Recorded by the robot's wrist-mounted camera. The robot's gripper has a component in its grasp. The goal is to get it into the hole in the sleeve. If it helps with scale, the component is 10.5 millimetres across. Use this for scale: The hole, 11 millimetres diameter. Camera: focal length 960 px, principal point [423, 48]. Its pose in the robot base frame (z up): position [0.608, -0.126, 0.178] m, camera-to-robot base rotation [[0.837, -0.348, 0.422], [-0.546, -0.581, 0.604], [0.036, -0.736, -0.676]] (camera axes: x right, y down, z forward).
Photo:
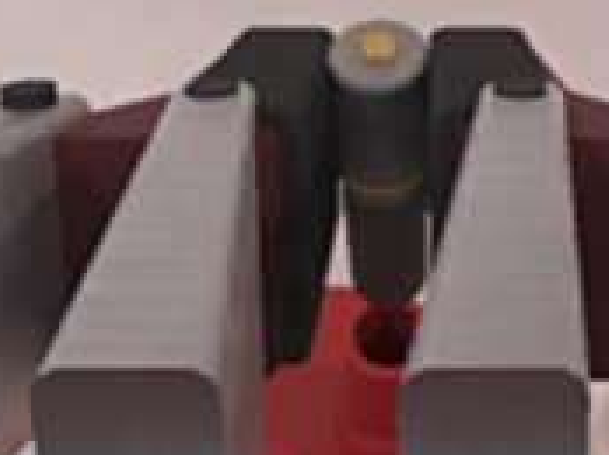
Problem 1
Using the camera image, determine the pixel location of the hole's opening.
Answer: [389, 333]

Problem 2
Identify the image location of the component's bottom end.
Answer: [389, 274]

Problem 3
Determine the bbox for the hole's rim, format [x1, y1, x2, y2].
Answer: [352, 302, 425, 367]

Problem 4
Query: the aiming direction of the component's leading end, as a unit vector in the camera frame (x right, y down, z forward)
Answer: [0.00, 0.69, 0.72]

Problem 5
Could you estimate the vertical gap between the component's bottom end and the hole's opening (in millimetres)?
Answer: 19

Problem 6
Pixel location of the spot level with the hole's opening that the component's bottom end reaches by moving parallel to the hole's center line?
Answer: [387, 347]

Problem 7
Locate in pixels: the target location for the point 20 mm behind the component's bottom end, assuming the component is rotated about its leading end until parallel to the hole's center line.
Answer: [391, 180]

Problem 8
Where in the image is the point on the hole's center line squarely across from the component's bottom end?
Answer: [390, 260]

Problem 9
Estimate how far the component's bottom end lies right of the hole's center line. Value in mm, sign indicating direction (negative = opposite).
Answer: 0

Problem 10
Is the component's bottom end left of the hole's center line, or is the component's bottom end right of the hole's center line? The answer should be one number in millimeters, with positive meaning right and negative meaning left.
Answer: 0

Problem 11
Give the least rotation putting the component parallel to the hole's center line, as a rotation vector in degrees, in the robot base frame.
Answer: [-2, 4, 0]

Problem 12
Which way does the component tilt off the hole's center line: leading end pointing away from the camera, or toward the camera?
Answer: Away

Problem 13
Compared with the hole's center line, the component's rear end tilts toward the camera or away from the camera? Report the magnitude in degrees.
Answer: 4° toward

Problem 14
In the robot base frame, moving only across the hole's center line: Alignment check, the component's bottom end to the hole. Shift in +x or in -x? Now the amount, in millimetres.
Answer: 1 mm +x

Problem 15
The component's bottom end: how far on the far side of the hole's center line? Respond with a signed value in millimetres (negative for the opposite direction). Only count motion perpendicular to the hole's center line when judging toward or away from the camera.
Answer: -2

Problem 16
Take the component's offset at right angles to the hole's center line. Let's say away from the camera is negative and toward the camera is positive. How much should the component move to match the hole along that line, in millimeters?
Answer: -2 mm

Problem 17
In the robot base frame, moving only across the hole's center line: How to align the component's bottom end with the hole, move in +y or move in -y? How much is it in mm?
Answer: 2 mm +y

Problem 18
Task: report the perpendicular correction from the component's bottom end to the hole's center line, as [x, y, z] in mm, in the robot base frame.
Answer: [1.4, 1.9, 0.0]
